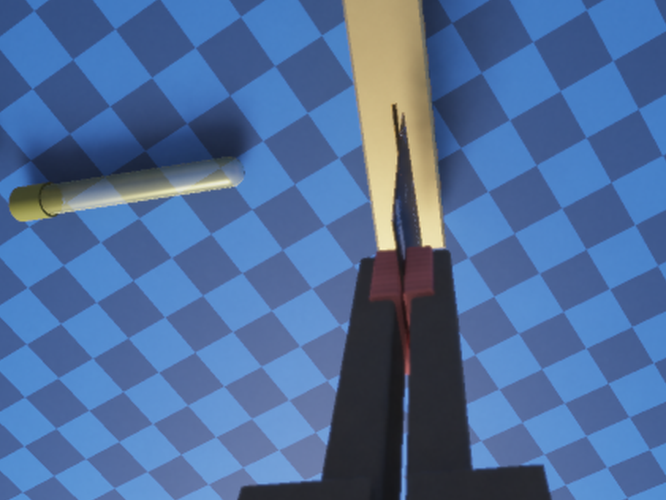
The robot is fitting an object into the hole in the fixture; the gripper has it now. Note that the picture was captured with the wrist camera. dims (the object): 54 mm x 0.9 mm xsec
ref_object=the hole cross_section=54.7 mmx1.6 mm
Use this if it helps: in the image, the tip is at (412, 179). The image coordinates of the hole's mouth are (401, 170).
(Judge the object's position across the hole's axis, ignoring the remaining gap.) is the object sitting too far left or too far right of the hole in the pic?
too far right
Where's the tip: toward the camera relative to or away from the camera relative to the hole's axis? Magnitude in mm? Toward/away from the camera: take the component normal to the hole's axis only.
Away, 0.6 mm
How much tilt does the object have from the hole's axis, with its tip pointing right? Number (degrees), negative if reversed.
-0.4
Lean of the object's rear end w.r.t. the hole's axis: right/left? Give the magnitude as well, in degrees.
Right, 0.4 deg
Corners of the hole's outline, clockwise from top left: (391, 105), (396, 105), (411, 231), (407, 231)
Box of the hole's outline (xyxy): [391, 105, 411, 231]
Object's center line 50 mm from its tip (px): (410, 244)
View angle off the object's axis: 23.6 deg
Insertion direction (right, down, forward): [0.04, -0.32, 0.95]
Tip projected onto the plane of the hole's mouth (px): (412, 172)
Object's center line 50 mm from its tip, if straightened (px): (409, 239)
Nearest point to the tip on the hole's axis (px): (401, 176)
